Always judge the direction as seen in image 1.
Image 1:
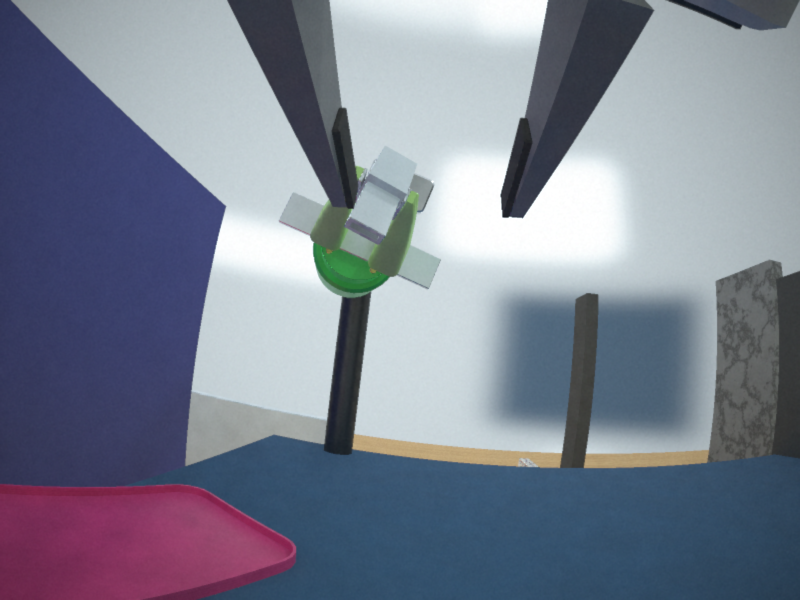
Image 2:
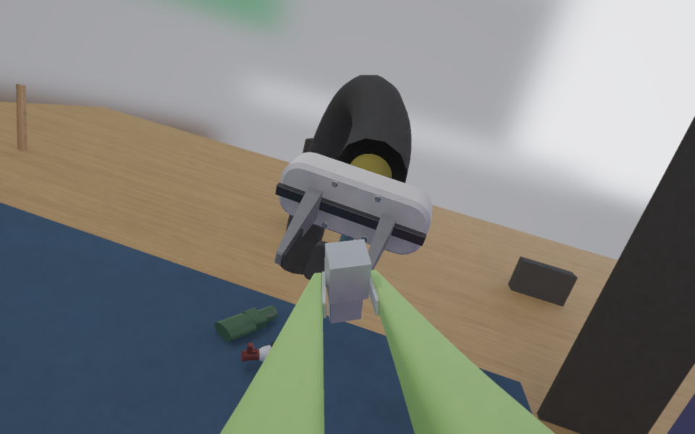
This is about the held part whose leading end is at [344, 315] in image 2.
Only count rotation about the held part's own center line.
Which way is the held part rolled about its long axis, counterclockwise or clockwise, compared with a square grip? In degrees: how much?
6° clockwise
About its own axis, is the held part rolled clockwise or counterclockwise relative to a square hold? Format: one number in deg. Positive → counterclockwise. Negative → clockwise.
-6
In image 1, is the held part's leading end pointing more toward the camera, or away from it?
toward
